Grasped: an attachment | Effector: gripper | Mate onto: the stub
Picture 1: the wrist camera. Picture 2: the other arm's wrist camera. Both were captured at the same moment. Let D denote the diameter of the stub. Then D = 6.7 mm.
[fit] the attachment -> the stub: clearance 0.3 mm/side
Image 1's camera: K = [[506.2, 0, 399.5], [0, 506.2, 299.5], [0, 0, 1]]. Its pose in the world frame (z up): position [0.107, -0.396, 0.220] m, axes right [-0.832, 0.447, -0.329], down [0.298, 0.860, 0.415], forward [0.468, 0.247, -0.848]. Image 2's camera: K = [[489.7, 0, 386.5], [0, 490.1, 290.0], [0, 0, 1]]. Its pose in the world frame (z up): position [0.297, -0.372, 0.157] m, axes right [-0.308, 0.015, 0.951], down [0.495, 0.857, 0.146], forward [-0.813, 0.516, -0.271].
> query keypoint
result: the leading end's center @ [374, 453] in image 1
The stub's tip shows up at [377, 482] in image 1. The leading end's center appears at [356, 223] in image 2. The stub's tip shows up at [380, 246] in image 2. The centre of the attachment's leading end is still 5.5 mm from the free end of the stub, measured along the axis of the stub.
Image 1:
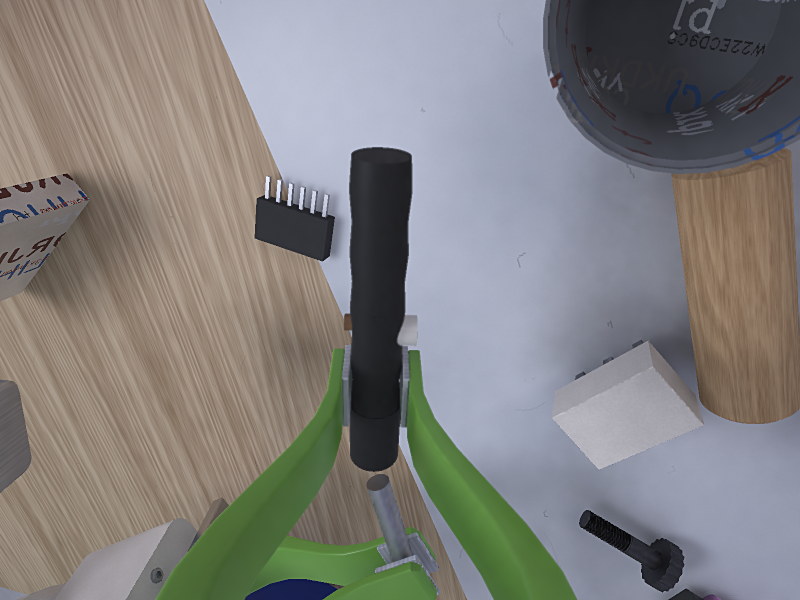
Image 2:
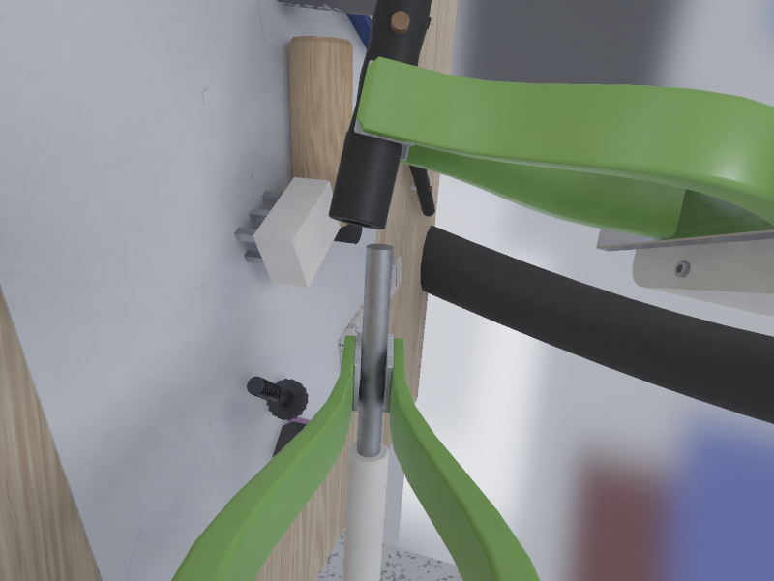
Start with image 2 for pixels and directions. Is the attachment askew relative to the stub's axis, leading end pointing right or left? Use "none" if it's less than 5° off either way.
left
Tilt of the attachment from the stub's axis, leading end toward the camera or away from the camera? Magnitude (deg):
toward, 17°
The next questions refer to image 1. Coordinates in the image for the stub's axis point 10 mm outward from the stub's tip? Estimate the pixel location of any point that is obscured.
[368, 454]
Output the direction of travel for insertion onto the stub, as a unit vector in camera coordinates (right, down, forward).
[0.24, 0.90, 0.35]
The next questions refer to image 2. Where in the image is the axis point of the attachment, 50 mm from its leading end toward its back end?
[401, 18]
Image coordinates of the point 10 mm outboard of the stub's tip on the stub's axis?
[382, 205]
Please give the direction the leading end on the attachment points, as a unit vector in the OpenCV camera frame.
[-0.21, 0.98, 0.02]
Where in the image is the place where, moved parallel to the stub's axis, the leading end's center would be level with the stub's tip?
[355, 245]
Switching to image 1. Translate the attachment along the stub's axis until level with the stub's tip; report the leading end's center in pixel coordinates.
[378, 468]
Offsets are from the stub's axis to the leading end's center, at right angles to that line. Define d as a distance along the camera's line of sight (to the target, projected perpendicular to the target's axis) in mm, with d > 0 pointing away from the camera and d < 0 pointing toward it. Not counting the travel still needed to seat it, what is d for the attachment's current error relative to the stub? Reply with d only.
5.8
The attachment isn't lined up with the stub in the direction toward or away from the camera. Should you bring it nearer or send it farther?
Nearer
